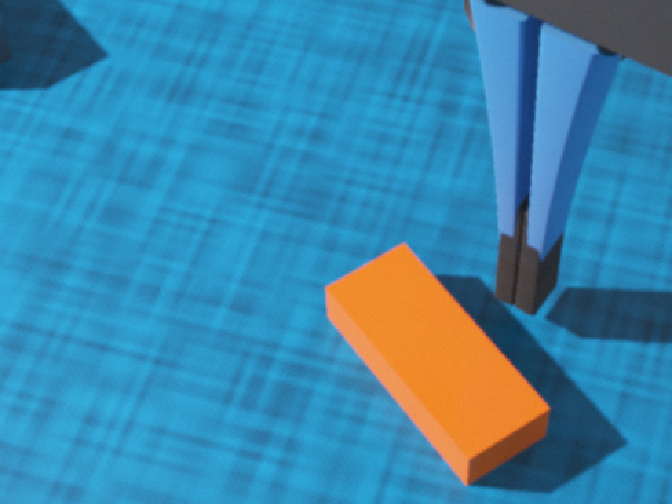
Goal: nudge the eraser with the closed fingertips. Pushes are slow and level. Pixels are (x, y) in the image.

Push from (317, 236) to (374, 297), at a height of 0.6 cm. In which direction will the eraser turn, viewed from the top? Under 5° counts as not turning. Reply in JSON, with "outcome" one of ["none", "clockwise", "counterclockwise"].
{"outcome": "none"}
